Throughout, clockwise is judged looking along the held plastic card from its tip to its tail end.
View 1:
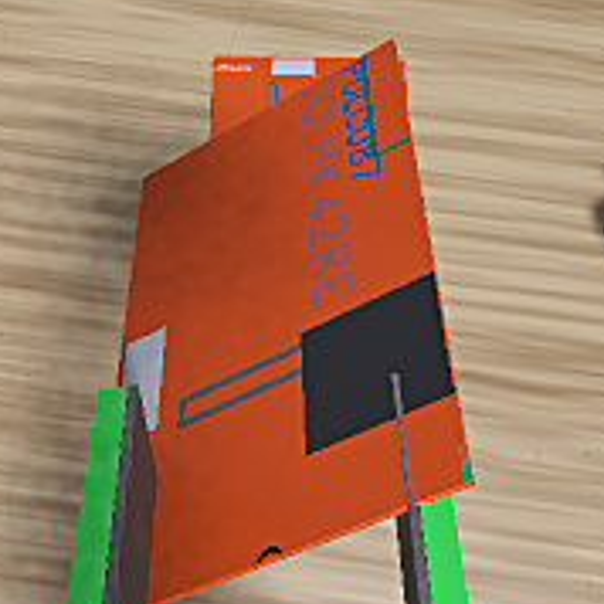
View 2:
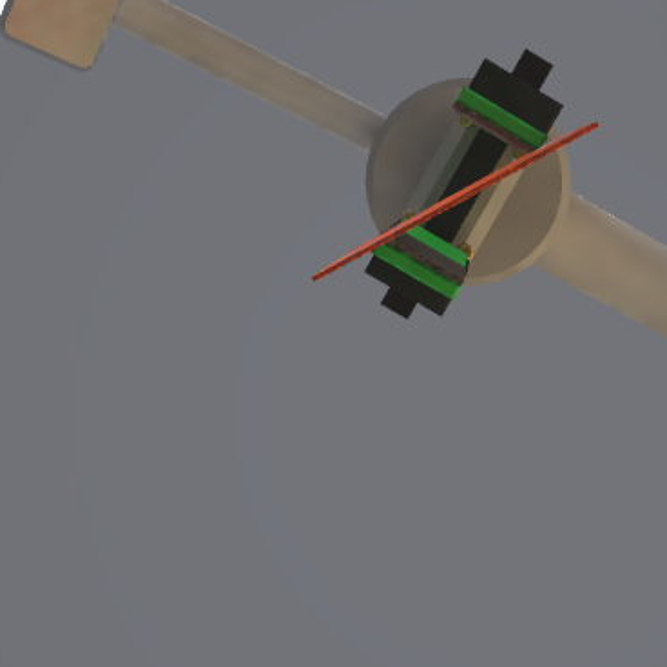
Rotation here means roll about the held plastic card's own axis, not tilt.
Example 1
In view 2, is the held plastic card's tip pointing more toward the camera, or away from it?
toward
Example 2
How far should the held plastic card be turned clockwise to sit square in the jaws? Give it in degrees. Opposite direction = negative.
-31
